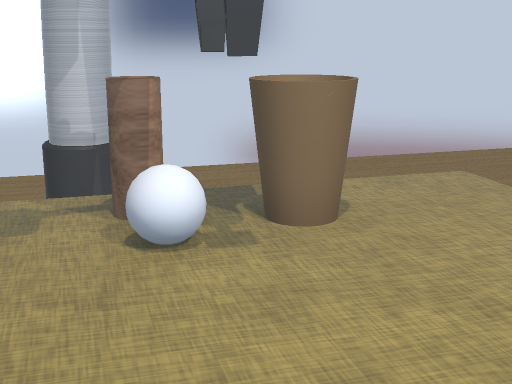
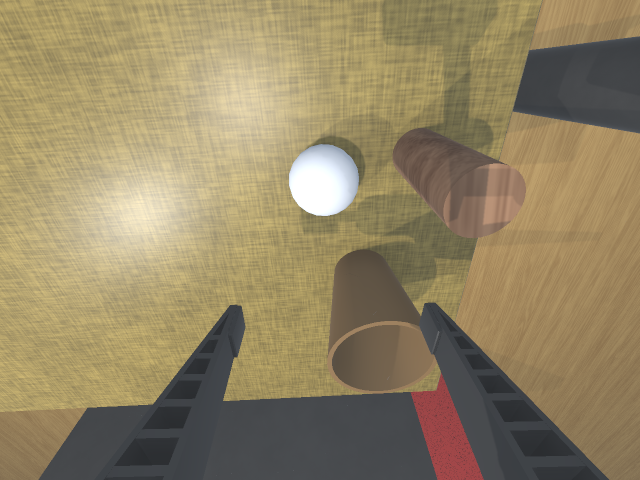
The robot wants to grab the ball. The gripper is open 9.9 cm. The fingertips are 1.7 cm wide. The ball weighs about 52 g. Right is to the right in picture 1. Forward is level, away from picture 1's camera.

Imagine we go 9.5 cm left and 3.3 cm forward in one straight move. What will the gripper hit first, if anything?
Nothing
